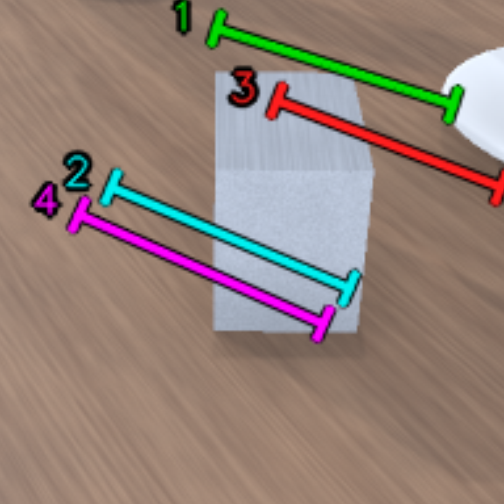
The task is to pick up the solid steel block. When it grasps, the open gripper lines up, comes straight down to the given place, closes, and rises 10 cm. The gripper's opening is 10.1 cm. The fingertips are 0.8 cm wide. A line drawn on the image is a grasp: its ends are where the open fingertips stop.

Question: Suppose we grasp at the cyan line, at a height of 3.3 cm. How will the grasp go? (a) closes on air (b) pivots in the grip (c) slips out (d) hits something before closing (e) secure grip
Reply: c
